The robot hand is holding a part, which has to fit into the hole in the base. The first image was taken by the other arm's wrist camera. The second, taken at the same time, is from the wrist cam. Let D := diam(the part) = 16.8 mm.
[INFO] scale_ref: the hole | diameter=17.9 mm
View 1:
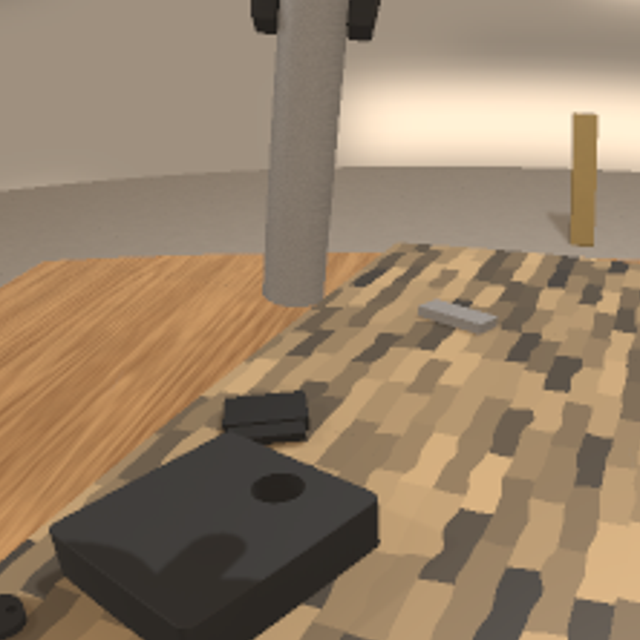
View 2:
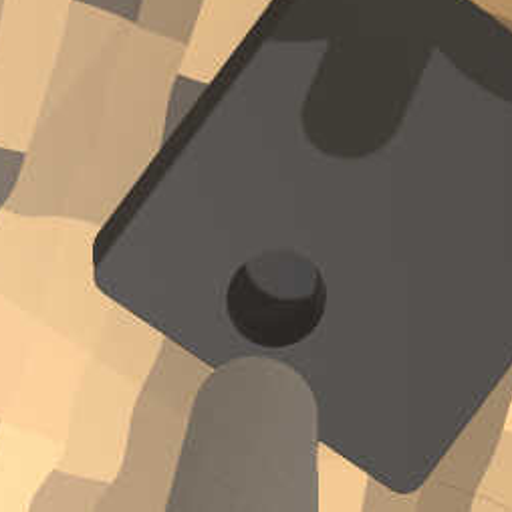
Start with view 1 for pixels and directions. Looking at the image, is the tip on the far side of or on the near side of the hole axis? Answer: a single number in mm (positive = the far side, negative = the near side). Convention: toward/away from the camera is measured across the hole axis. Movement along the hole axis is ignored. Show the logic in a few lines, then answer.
View 1: tip at x=293, y=294, hole at x=278, y=487
View 2: tip at x=254, y=419, hole at x=276, y=298
Let g be the gap along the axis, d the offset away from view 1's camera, and s the offset to the right in view 1
s ≈ 10.2 mm
In view 1 it looks 52.2 mm out along the axis: 0.84 g + 0.54 d - 0.01 s = 52.2
In view 2 it looks 13.4 mm out along the axis: 0.33 g + 0.93 d - 0.17 s = 13.4
Solving: g = 67.1 mm, d = -7.5 mm
Final answer: -7.5

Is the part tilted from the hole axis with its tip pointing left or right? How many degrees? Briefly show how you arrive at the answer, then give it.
Tip at x=293, y=294
50 mm back along its center line: x=305, y=115
If it were straight, that would be at x=278, y=113
The difference has a component of 26.1 px right
At about 3.96 px/mm, that's 26.1 / 3.96 = 6.6 mm
Its rear end leans asin(6.6 / 50) = 8° that way, so its tip points left
Final answer: Left, 8°

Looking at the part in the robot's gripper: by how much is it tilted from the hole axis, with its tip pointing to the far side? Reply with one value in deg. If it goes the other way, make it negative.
7
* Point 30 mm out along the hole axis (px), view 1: x=268, y=404
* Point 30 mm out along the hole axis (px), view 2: x=300, y=358
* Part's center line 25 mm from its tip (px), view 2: x=246, y=485
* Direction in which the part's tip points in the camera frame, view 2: [0.01, -0.01, 1.00]
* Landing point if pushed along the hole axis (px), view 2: x=212, y=270
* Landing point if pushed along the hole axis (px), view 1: x=311, y=497
